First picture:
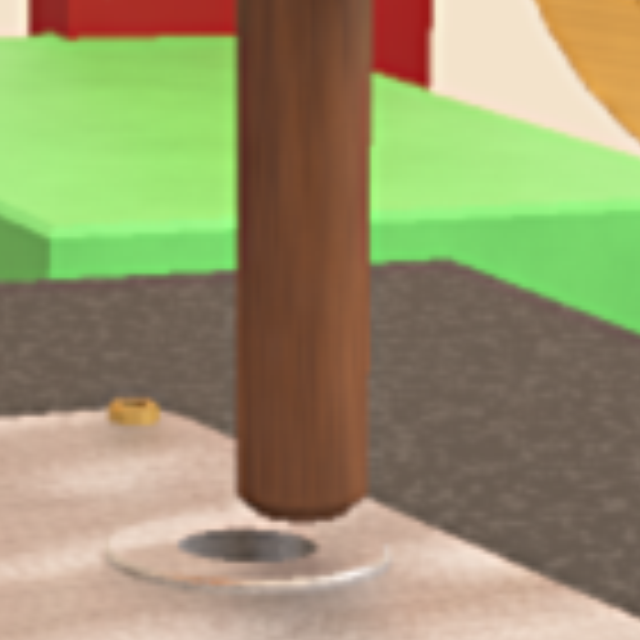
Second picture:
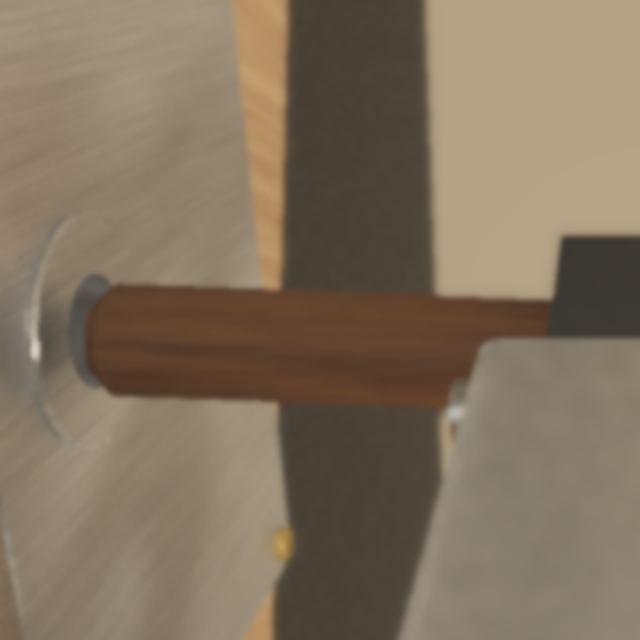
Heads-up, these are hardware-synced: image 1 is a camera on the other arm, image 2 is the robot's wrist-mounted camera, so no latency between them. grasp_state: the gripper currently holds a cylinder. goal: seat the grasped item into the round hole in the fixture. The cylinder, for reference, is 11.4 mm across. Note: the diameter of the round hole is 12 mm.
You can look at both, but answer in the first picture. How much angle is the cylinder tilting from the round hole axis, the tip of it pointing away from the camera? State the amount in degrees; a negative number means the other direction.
-1
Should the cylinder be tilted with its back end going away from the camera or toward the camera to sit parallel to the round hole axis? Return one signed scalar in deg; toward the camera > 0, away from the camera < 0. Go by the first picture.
1
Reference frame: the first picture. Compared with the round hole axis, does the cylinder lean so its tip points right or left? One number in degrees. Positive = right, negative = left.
1
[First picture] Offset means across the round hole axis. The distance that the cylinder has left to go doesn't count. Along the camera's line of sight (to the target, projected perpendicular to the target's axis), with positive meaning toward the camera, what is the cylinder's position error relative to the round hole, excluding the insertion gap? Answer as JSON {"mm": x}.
{"mm": -1.5}
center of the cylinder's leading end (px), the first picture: [301, 512]
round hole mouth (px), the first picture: [247, 545]
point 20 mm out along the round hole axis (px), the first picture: [253, 313]
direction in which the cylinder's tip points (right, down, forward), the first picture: [0.00, 0.94, 0.34]
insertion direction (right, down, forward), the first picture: [-0.02, 0.94, 0.35]
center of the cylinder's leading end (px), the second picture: [101, 339]
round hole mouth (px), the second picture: [96, 331]
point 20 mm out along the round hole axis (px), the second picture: [290, 334]
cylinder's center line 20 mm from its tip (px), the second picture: [303, 346]
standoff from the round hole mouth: 2.6 mm
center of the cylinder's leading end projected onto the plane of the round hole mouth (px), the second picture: [74, 339]
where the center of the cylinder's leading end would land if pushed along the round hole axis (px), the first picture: [300, 542]
